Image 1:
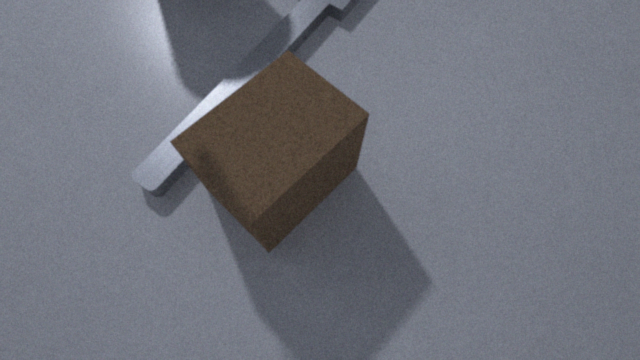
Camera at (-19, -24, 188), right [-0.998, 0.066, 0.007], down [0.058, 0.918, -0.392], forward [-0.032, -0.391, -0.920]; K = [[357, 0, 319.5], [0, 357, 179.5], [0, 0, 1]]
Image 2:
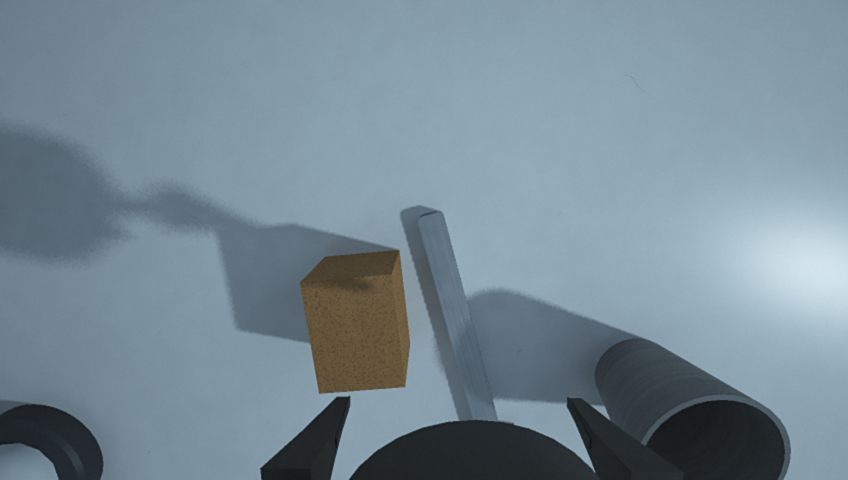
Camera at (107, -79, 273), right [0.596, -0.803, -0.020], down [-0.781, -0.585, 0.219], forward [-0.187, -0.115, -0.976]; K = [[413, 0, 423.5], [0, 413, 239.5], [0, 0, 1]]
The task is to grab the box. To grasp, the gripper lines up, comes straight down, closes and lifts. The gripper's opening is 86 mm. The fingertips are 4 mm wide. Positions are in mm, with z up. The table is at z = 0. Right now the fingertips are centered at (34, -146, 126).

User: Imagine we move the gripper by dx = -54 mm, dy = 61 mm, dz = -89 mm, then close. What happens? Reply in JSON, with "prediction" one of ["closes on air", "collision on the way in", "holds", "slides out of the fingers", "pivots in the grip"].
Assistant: {"prediction": "collision on the way in"}

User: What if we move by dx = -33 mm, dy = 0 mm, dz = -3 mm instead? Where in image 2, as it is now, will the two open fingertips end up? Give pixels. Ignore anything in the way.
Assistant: (307, 451) and (511, 452)
